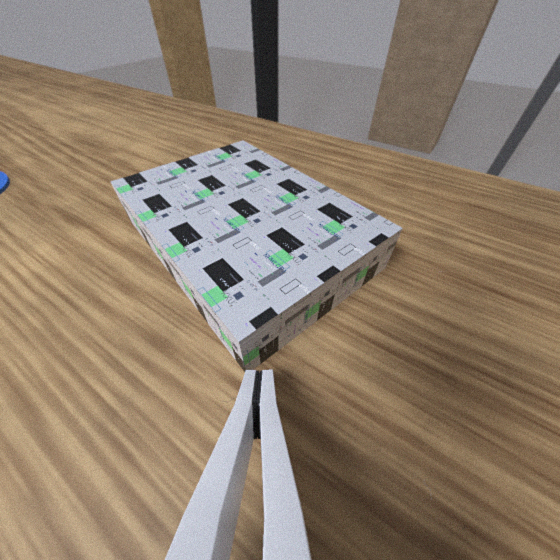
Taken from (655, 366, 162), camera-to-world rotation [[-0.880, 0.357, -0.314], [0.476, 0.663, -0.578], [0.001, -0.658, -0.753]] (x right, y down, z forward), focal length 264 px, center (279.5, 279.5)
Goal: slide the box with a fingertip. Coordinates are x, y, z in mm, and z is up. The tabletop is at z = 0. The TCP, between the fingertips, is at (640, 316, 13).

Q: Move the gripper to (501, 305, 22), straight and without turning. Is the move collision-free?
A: Yes
